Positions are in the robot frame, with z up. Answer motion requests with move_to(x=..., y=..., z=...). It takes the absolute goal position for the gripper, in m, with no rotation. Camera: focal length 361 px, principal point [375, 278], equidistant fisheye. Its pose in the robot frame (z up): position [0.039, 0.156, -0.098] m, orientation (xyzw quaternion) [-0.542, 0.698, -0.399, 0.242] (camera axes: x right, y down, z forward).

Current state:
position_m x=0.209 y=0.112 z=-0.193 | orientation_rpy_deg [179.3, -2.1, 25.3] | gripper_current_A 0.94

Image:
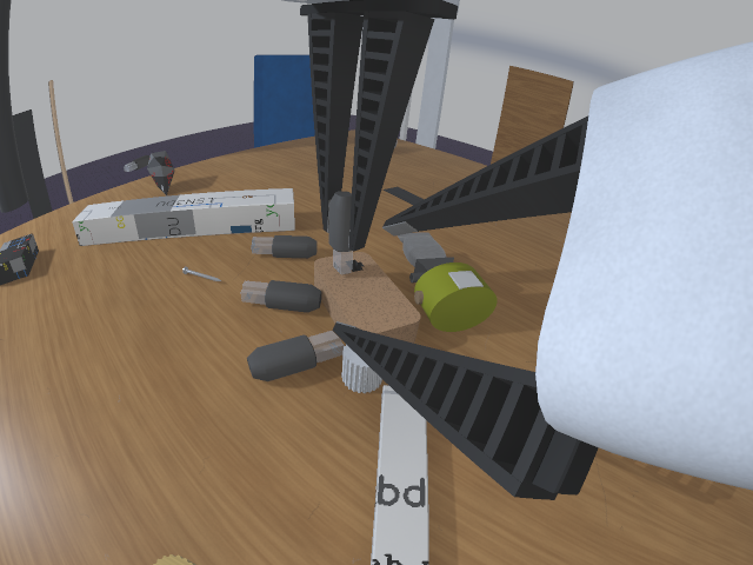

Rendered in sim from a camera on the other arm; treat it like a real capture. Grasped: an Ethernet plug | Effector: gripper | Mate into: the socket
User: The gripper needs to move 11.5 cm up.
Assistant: move_to(x=0.209, y=0.112, z=-0.078)
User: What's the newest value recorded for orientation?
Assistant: [179.3, -2.1, 25.3]
